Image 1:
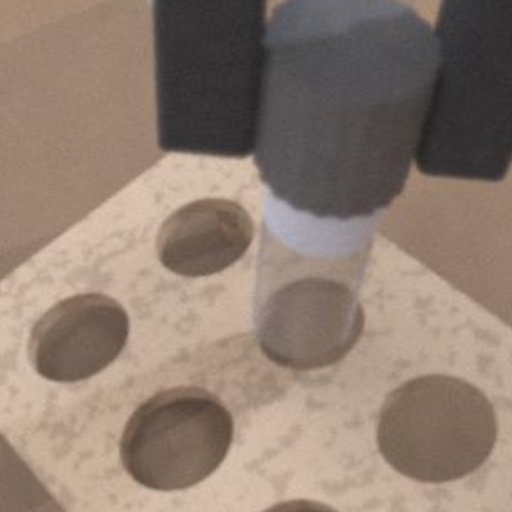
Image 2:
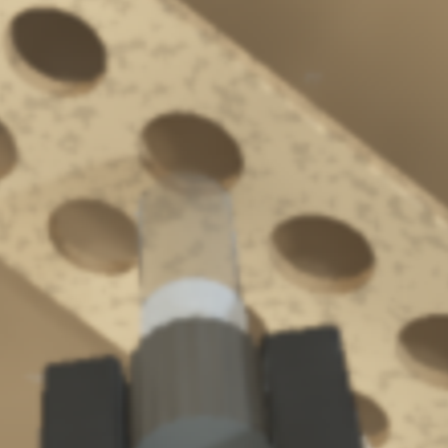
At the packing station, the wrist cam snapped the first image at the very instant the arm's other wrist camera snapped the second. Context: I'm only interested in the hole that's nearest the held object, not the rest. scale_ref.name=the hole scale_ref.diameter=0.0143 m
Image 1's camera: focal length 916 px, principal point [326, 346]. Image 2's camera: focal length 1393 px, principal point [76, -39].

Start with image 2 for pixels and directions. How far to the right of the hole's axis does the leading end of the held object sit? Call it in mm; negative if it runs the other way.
1.6

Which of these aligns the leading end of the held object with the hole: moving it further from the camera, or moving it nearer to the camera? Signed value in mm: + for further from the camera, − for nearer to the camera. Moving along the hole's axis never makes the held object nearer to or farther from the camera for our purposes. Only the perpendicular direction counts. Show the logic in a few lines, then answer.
Image 2: tip at [184, 206], hole at [189, 155]
Image 1: tip at [300, 320], hole at [309, 322]
Let g be the gap along the axis, d the offset away from image 2's camera, and s the offset to the right in image 2
s ≈ 1.6 mm
In image 2 it looks 6.3 mm out along the axis: 0.67 g + 0.74 d = 6.3
In image 1 it looks 0.5 mm out along the axis: 0.58 g - 0.62 d - 0.52 s = 0.5
Solving: g = 5.8 mm, d = 3.3 mm
Answer: -3.3

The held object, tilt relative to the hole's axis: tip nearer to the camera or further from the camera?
Further

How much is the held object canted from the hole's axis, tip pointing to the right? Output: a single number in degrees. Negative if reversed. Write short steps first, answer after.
Tip at [184, 206]
30 mm back along its center line: [197, 383]
If it were straight, that would be at [120, 386]
The difference has a component of 71.4 px to the right
At about 9.26 px/mm, that's 71.4 / 9.26 = 7.7 mm
Its rear end leans asin(7.7 / 30) = 15° that way, so its tip points to the left
Answer: -15

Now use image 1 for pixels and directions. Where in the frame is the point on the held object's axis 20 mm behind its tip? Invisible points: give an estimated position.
[321, 211]

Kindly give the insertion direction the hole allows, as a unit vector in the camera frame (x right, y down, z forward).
[0.16, 0.53, 0.83]

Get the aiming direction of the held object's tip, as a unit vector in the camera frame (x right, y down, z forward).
[-0.13, 0.54, 0.83]

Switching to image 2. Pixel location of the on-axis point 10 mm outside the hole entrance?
[170, 206]

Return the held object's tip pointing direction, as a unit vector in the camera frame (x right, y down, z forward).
[0.02, -0.49, 0.87]

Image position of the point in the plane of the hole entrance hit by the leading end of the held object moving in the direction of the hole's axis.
[194, 176]

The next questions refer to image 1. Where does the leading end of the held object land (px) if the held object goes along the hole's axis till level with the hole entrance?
[309, 346]

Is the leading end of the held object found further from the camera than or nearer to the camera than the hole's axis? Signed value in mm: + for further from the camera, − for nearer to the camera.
-3.5
